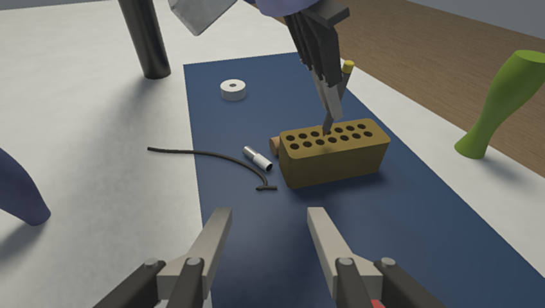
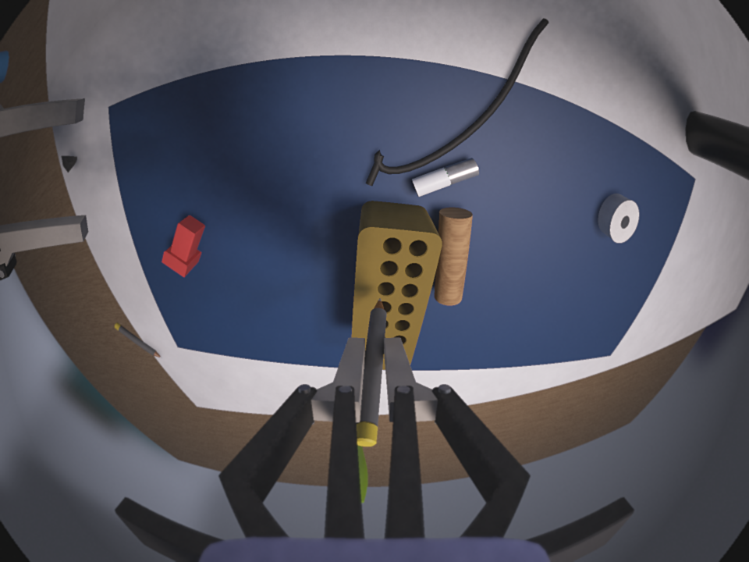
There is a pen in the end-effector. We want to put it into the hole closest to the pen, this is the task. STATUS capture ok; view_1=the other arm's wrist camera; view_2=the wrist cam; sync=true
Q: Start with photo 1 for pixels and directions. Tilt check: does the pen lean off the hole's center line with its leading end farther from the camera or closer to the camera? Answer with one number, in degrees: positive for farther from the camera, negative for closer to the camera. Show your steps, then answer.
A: Leading end at x=323, y=137
50 mm back along its center line: x=335, y=102
If it were straight, that would be at x=329, y=101
The difference has a component of 0.5 px closer to the camera
At about 0.48 px/mm, that's 0.5 / 0.48 = 1.0 mm
Its back end leans asin(1.0 / 50) = 1° that way, so its leading end points farther from the camera
=> 1
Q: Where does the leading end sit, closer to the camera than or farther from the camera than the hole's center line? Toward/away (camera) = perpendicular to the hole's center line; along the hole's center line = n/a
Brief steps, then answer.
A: Photo 1: leading end at x=323, y=137, hole at x=320, y=141
Photo 2: leading end at x=379, y=298, hole at x=385, y=289
Let g be the gap along the axis, d the offset away from photo 1's camera, and s the offset to the right in photo 1
s ≈ 2.4 mm
In photo 1 it looks 6.0 mm out along the axis: 0.78 g + 0.63 d = 6.0
In photo 2 it looks -4.3 mm across the axis (right is positive): 0.78 d - 0.63 s = -4.3
Solving: g = 10.6 mm, d = -3.6 mm
=> closer
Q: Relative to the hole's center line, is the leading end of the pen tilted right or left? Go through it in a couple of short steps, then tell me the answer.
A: Leading end at x=323, y=137
50 mm back along its center line: x=335, y=102
If it were straight, that would be at x=329, y=101
The difference has a component of 5.8 px right
At about 0.95 px/mm, that's 5.8 / 0.95 = 6.1 mm
Its back end leans asin(6.1 / 50) = 7° that way, so its leading end points left
=> left
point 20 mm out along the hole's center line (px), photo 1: x=322, y=129
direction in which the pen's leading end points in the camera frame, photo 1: [-0.12, 0.70, 0.71]
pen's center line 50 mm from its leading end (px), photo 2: x=373, y=361
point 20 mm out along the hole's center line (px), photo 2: x=387, y=307
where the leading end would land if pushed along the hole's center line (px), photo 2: x=379, y=289
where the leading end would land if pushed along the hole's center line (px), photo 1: x=321, y=144
